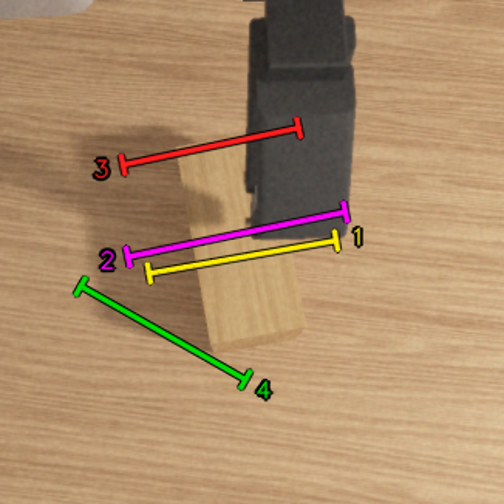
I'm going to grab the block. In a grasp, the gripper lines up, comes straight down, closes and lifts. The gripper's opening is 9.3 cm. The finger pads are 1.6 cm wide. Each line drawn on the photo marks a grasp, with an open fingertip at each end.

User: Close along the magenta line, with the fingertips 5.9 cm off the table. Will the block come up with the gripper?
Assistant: No
